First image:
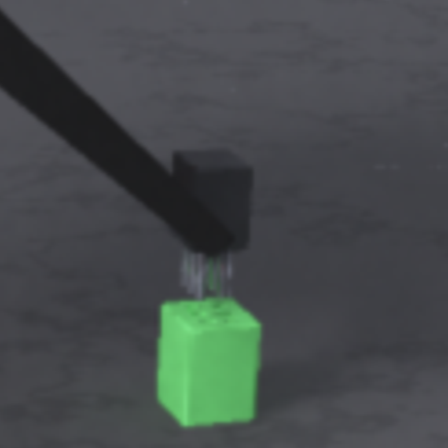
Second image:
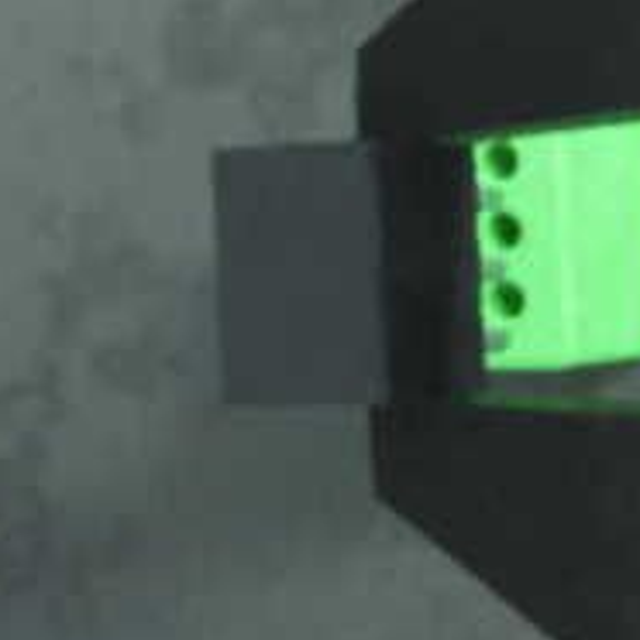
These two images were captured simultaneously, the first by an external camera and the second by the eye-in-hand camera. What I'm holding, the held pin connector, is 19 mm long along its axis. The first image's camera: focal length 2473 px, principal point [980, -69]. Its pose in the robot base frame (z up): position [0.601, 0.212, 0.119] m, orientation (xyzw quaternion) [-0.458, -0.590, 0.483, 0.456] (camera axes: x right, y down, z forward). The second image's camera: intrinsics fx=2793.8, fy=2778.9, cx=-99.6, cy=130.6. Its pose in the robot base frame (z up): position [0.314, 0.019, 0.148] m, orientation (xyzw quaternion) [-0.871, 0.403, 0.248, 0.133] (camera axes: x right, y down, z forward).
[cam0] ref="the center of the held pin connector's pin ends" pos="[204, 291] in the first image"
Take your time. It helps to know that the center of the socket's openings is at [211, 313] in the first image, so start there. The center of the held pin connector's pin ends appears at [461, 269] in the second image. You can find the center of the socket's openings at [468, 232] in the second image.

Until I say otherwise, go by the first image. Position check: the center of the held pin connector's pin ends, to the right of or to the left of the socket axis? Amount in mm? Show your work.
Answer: Leading end at [204, 291], socket at [211, 313]
Gap along the axis ≈ 2.7 mm
Pushed straight in, it lands at [203, 309]
Its miss has a component of 8.4 px left
Scale that way ≈ 7.35 px/mm
Offset = 8.4 / 7.35 = 1.1 mm
Answer: Left, 1.1 mm

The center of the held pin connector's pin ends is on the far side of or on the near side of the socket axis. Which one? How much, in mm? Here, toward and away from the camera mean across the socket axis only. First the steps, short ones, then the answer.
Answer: The first image: leading end at [204, 291], socket at [211, 313]
The second image: leading end at [461, 269], socket at [468, 232]
Let g be the gap along the axis, d the offset away from the first image's camera, and s the offset to the right in the first image
s ≈ -1.1 mm
In the first image it looks 3.1 mm out along the axis: 0.96 g + 0.28 d = 3.1
In the second image it looks 1.8 mm across the axis (down is positive): 0.97 d - 0.26 s = 1.8
Solving: g = 2.8 mm, d = 1.6 mm
Answer: Far side, 1.6 mm
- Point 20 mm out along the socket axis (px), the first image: [219, 175]
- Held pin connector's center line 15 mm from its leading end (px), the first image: [211, 188]
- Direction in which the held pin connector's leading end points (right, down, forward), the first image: [-0.10, 0.99, 0.11]
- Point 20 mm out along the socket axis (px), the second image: [303, 232]
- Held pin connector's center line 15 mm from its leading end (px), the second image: [336, 273]
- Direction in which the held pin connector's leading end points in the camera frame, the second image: [0.54, 0.03, 0.84]
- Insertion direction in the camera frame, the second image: [0.54, 0.03, 0.84]
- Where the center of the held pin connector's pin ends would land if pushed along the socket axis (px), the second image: [481, 269]
